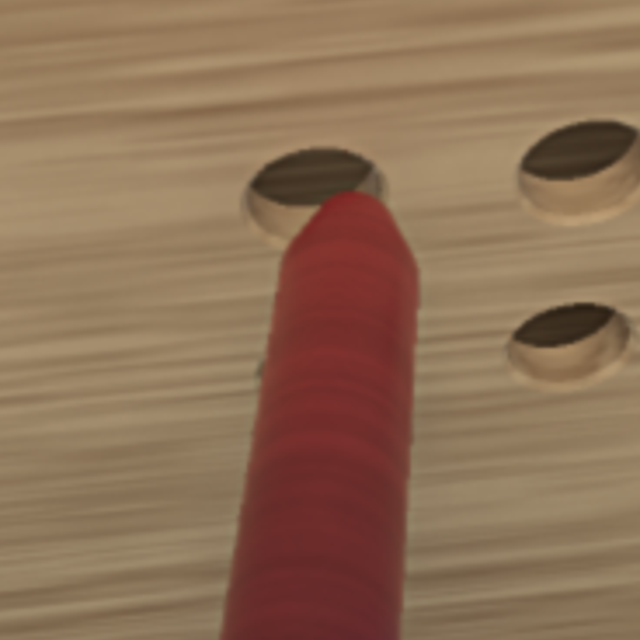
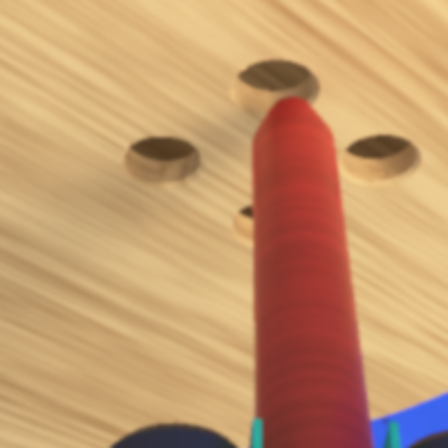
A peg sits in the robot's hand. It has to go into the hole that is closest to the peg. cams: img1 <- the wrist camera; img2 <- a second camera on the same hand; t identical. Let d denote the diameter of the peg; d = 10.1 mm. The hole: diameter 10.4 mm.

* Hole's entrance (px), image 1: [315, 201]
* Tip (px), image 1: [355, 223]
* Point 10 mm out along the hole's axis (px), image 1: [332, 305]
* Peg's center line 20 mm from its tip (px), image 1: [334, 414]
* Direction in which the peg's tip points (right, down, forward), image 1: [0.13, -0.44, 0.89]
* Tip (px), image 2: [291, 116]
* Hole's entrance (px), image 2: [274, 90]
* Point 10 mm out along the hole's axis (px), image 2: [277, 154]
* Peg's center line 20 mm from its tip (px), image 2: [298, 224]
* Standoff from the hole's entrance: 2.9 mm
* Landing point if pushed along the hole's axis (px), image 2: [290, 98]
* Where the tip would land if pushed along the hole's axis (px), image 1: [349, 195]
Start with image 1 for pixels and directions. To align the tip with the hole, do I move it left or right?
Left
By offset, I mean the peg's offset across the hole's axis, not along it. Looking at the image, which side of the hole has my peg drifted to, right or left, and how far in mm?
Right, 2.7 mm
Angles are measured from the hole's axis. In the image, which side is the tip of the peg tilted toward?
Right
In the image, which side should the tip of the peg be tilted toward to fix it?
Left
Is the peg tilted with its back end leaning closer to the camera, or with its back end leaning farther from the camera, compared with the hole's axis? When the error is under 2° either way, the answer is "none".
Closer
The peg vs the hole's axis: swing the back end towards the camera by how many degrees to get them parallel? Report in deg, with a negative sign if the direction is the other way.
-12
